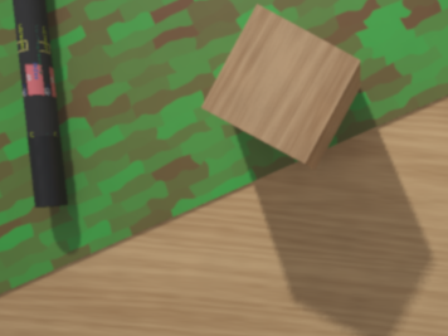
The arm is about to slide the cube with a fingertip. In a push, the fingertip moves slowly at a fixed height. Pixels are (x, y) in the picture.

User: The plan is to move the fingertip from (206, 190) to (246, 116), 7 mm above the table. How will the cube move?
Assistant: It slides, and turns clockwise by about 15° (seen from above).
